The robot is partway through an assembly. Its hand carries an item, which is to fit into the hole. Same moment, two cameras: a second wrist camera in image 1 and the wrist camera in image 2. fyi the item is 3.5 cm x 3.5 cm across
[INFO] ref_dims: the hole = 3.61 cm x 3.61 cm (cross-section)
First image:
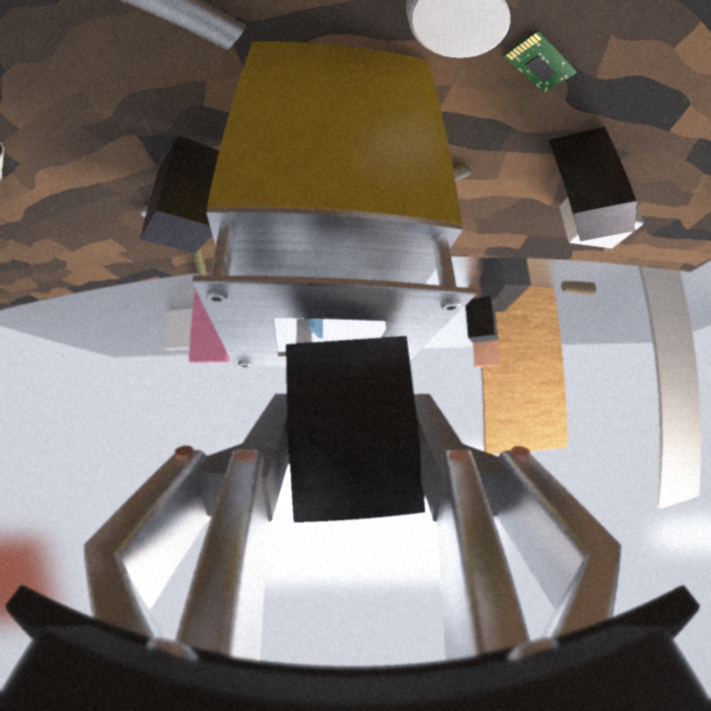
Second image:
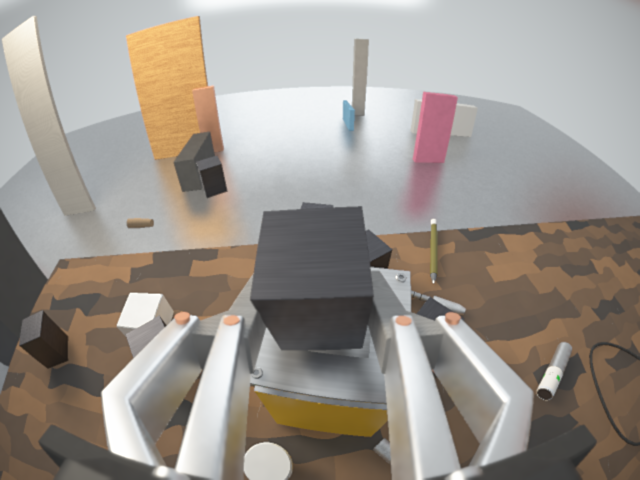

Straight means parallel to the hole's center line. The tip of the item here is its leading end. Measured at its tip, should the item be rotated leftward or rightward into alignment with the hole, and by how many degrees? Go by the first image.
Rightward, 2°

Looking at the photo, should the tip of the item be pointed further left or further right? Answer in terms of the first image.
It should be pointed further right.

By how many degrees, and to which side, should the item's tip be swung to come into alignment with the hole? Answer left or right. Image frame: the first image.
2 degrees, right

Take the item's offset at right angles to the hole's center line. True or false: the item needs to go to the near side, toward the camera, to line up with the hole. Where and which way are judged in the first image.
False

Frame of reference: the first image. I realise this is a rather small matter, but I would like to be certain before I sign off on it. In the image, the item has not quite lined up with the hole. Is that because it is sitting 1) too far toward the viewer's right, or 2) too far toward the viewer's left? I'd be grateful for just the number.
1

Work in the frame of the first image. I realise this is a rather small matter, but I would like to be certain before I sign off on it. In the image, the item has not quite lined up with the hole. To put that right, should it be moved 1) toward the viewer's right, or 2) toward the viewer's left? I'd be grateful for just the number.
2

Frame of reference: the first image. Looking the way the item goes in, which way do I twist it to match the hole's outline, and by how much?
Clockwise, 9°
